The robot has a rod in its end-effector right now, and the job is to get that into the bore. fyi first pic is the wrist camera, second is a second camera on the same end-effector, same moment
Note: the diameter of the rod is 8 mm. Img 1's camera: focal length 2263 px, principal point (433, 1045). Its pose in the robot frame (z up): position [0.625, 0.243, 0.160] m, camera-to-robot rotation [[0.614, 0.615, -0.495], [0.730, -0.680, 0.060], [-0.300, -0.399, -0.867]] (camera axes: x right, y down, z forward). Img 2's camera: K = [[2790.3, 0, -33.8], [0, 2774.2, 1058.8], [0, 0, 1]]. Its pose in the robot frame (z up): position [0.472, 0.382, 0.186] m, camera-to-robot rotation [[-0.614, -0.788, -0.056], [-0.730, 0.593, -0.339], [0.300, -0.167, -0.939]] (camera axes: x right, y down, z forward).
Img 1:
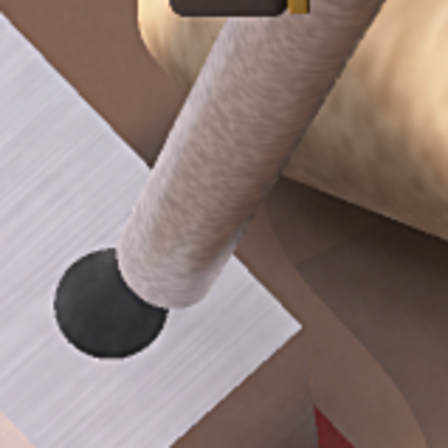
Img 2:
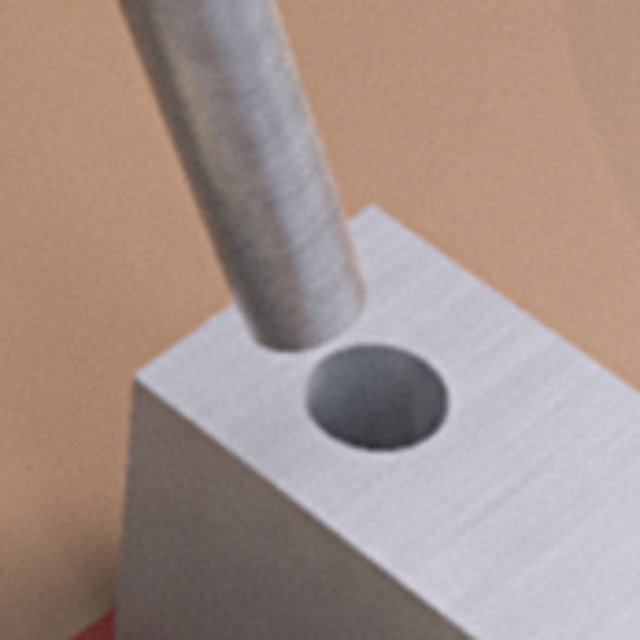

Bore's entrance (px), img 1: (111, 304)
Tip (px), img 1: (167, 259)
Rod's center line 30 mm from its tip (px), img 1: (271, 68)
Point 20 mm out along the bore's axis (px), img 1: (72, 191)
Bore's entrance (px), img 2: (376, 397)
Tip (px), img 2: (304, 302)
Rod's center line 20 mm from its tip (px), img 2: (218, 62)
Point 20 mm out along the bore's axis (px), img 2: (420, 158)
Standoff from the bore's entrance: 8.4 mm
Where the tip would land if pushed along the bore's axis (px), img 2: (290, 397)
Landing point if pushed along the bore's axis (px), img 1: (179, 304)
